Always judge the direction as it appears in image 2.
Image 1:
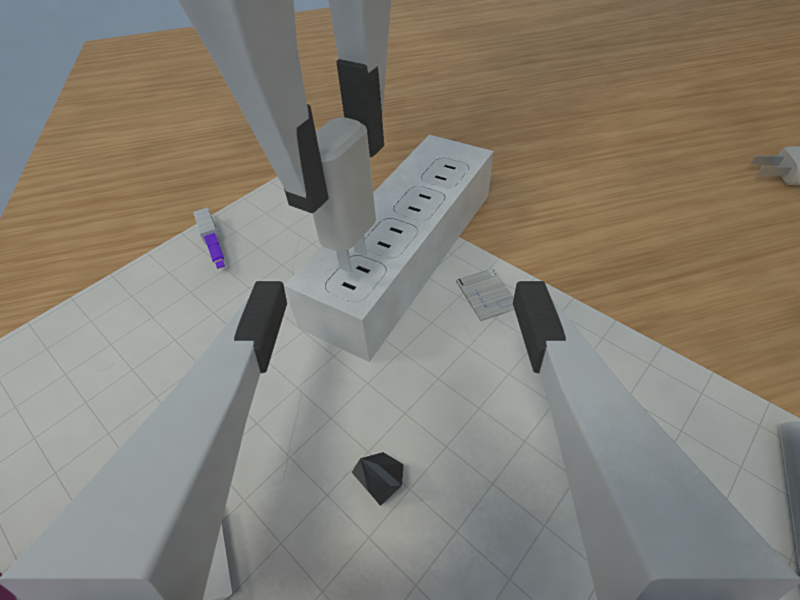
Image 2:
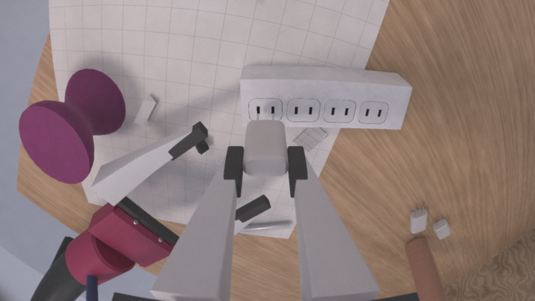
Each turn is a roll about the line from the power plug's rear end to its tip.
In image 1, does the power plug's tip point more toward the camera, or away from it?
away
